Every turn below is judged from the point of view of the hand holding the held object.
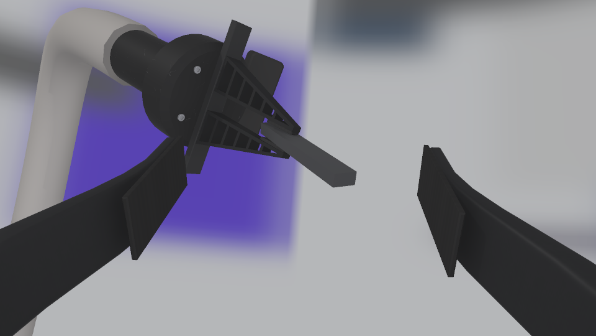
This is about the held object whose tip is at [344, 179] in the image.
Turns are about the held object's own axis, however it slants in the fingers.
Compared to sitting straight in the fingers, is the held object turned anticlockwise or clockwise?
clockwise
